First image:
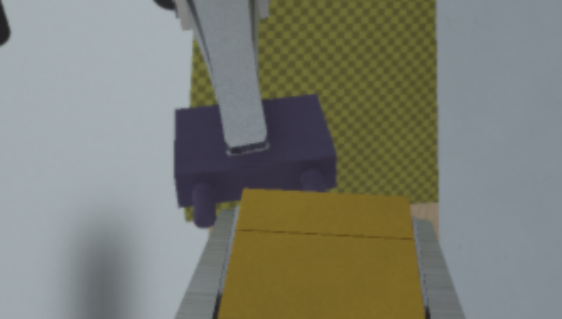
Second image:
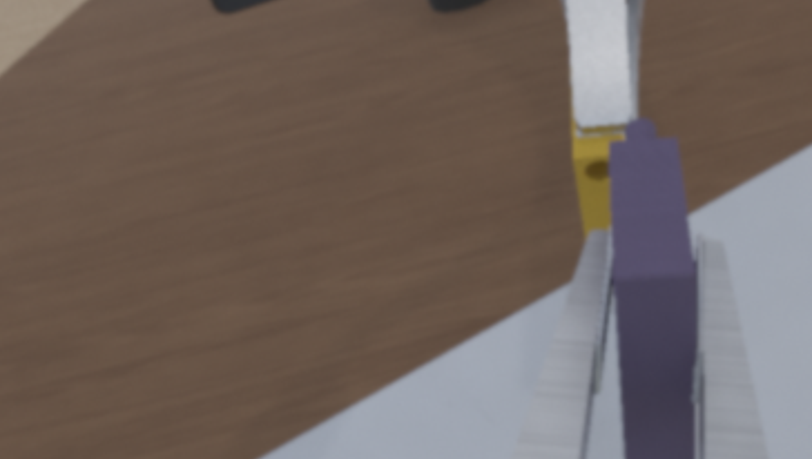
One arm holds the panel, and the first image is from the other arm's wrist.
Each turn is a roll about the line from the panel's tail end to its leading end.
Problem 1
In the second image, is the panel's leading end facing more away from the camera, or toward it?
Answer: away

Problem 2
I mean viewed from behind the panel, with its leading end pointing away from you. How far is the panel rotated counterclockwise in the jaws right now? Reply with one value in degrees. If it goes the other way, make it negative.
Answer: 4
